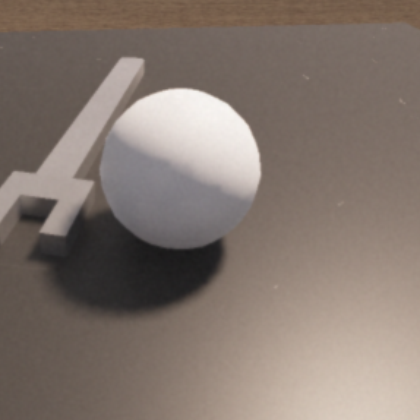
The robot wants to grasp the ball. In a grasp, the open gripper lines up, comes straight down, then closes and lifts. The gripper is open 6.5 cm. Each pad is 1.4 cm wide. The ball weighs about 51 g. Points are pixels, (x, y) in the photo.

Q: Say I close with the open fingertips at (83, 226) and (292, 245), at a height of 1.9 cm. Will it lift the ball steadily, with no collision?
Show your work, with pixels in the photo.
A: Way in: clear.
The fingers overlap it by 2.8 cm from their tips.
They meet a corner or a slope.
That's too steep for friction to hold.
Answer: No
